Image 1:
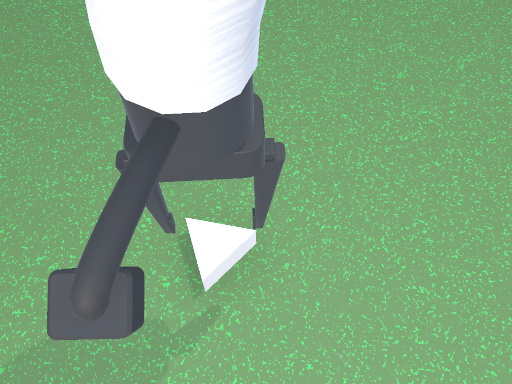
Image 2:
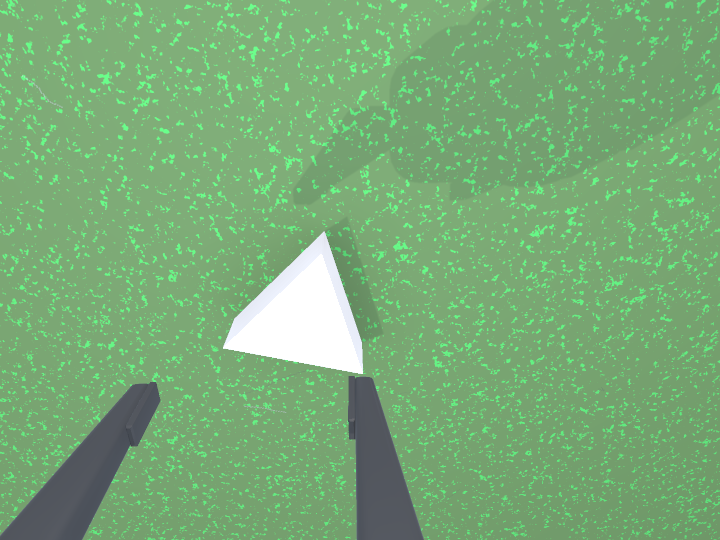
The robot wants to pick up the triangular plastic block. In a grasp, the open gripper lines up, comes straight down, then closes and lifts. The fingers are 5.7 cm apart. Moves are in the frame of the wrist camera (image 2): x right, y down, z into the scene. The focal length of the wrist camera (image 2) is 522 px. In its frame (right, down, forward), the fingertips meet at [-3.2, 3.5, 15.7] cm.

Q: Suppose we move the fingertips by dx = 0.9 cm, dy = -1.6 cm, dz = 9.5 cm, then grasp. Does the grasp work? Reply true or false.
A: false

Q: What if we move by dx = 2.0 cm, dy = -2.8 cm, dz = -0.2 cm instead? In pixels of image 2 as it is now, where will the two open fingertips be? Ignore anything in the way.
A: [222, 299] and [414, 293]

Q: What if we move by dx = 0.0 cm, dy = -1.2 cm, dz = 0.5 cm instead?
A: [165, 348] and [349, 343]
